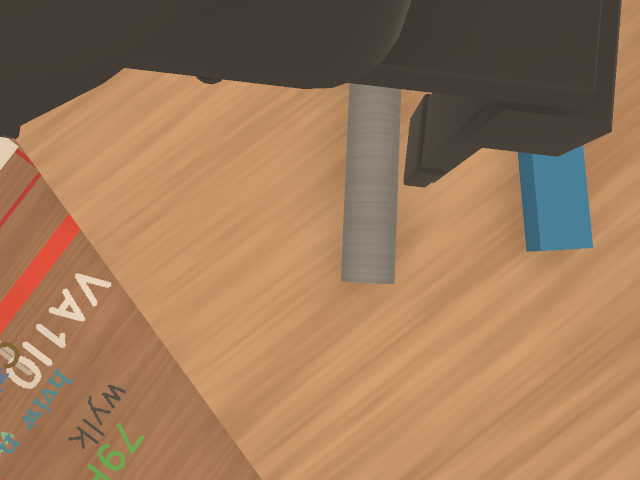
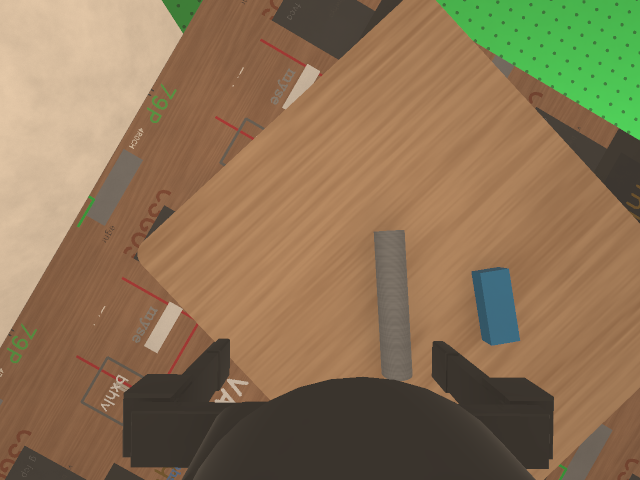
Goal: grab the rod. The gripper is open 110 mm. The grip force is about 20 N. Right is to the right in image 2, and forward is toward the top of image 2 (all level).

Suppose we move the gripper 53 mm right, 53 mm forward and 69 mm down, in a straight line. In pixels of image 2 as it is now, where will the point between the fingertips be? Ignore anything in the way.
(393, 254)

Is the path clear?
Yes

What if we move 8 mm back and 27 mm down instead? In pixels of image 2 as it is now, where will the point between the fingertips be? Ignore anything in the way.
(329, 352)

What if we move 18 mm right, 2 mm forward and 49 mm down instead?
(352, 326)

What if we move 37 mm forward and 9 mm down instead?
(330, 287)

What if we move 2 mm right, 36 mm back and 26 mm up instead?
(339, 463)

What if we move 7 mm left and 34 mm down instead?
(317, 336)

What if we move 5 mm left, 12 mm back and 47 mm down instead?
(320, 346)

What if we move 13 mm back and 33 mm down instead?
(328, 355)

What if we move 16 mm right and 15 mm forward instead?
(360, 330)
